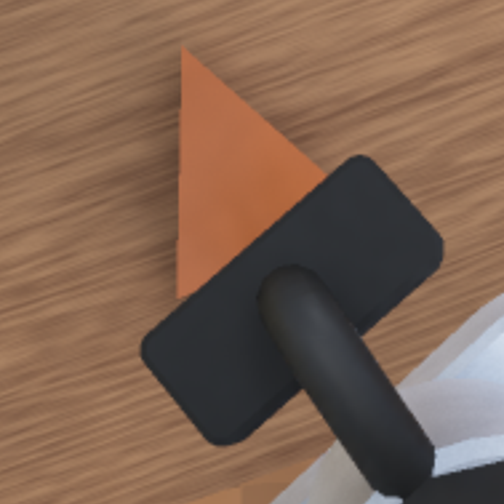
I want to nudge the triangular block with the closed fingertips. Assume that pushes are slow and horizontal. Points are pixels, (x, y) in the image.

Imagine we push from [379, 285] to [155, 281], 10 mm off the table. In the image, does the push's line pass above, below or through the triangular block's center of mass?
Below it

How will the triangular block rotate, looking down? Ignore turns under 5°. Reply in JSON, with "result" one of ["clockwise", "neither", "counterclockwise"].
{"result": "clockwise"}
